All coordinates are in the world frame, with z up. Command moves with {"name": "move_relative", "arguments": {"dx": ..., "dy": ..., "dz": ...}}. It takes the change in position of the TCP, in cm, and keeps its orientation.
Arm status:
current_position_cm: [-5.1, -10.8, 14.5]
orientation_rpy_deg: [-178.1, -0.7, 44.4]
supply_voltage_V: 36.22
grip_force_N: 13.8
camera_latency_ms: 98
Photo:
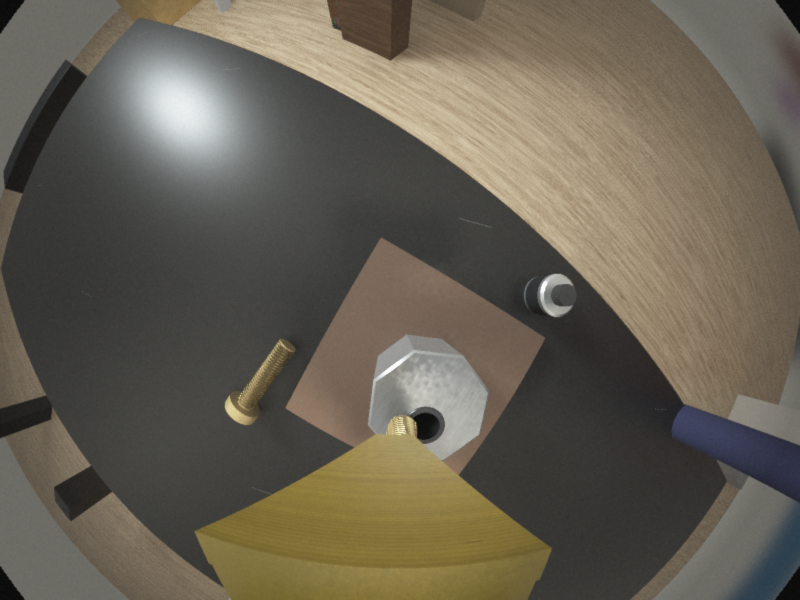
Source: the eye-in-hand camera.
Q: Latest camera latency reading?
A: 98 ms
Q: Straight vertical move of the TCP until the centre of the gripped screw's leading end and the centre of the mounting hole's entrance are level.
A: {"name": "move_relative", "arguments": {"dx": 0.0, "dy": 0.0, "dz": -0.2}}
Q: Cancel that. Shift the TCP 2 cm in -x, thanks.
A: {"name": "move_relative", "arguments": {"dx": -2.0, "dy": 0.0, "dz": 0.0}}
